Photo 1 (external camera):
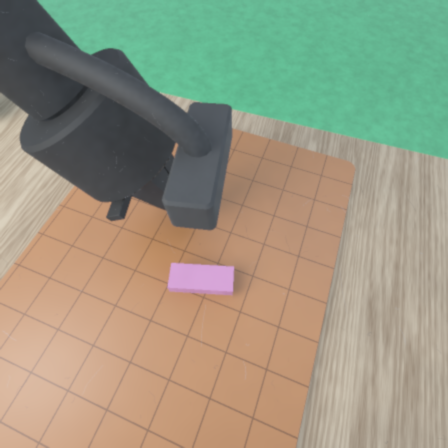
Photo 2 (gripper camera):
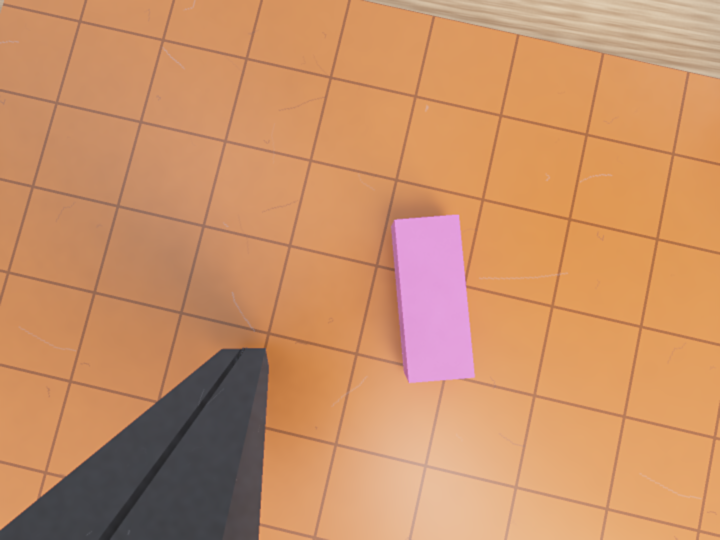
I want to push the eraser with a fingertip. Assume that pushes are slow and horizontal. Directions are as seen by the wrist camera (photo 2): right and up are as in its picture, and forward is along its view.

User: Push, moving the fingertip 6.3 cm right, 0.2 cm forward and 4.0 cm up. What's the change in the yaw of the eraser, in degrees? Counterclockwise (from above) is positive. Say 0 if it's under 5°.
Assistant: -31
